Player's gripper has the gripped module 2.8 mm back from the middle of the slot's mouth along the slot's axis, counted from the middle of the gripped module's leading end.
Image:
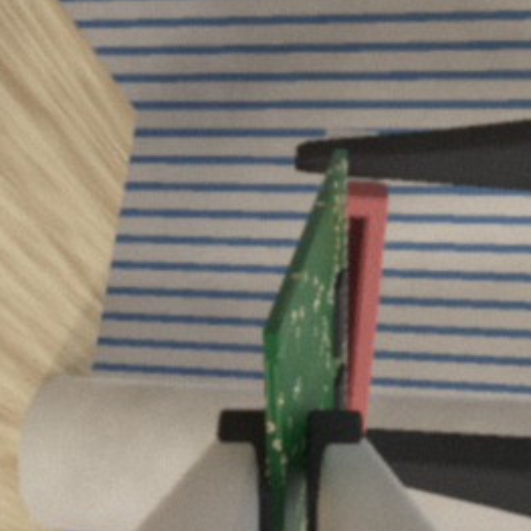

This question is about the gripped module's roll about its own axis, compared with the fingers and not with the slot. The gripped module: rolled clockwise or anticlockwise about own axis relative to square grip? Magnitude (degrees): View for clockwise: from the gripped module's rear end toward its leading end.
anticlockwise, 1.4°

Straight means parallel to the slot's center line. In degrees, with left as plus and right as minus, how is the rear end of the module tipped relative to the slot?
+8.1°

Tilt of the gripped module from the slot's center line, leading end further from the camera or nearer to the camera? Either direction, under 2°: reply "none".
none

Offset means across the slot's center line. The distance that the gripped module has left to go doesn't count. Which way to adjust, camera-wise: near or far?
Far.

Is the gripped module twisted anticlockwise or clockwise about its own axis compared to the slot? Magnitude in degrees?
anticlockwise, 4.5°

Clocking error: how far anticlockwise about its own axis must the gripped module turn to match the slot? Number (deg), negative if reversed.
-4.5

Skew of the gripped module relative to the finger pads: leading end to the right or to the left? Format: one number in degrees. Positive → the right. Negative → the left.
8.1

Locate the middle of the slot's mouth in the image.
(345,348)

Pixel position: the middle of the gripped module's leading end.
(341,286)

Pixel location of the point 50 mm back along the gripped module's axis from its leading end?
(286,473)

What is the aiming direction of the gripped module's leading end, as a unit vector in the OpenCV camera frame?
[0.15, -0.51, 0.85]

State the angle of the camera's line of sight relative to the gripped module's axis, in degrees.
24.5°

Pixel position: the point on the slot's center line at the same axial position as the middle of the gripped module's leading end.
(345,356)

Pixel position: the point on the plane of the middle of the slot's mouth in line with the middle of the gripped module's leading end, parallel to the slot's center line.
(341,279)

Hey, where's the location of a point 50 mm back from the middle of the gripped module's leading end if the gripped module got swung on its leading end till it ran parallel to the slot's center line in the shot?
(351,471)
